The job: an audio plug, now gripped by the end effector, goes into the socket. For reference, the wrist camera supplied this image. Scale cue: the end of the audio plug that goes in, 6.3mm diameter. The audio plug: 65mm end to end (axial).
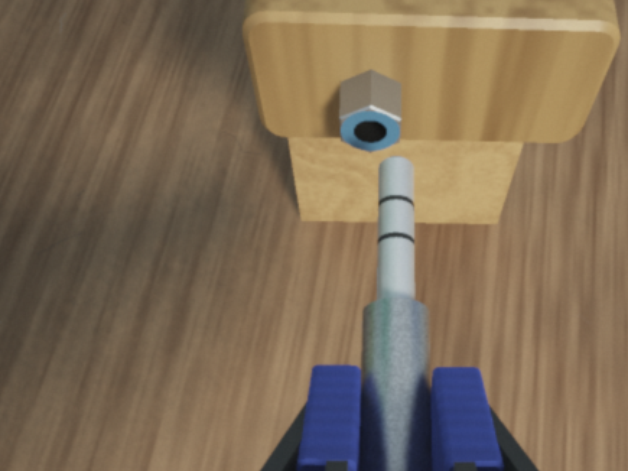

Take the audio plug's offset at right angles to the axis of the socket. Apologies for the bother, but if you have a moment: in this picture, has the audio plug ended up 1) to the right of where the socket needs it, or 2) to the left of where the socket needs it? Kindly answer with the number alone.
1

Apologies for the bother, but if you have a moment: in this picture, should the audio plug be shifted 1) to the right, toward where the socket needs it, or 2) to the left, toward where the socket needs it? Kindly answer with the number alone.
2

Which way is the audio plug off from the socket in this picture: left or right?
right

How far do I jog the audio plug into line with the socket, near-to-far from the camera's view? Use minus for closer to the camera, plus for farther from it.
+9 mm
